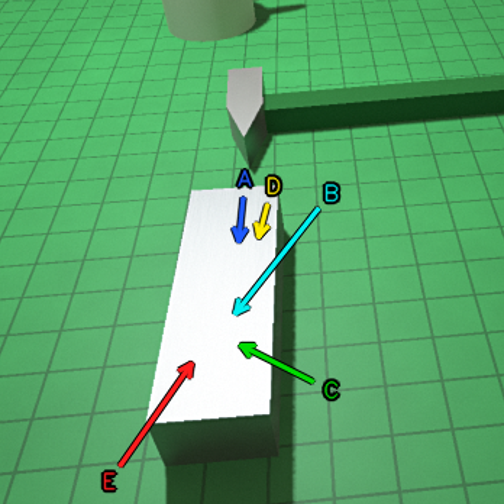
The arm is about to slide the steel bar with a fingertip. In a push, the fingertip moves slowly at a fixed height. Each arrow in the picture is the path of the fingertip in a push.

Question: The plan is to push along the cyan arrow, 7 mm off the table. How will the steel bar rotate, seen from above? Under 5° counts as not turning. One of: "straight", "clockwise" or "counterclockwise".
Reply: counterclockwise
